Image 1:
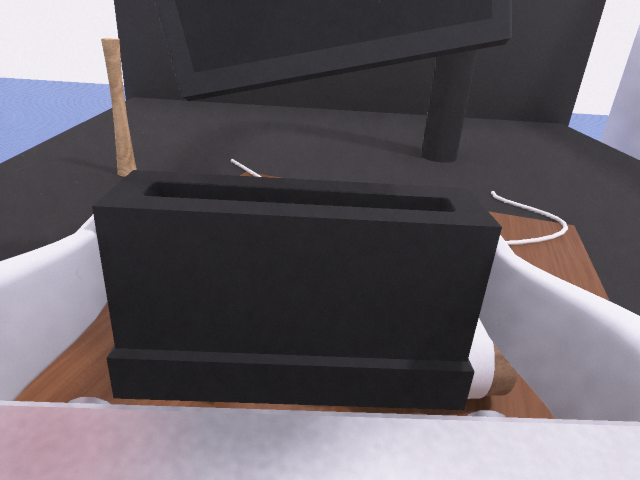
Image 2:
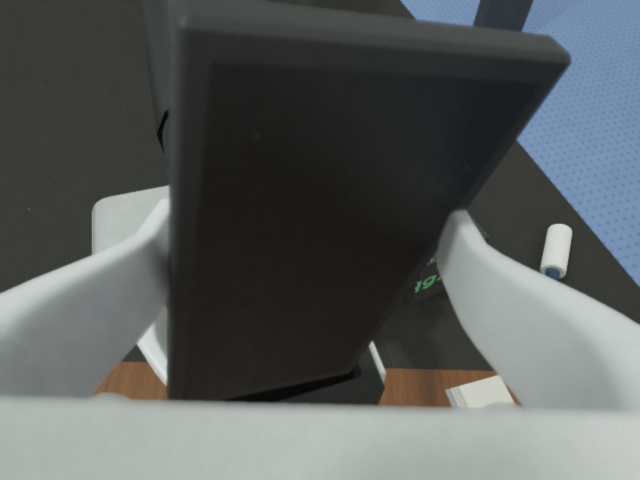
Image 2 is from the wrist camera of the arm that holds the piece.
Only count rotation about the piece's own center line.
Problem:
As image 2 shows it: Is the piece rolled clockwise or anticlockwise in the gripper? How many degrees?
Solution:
Anticlockwise, 19°
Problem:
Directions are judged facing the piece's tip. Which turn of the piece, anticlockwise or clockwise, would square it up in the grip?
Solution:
Anticlockwise
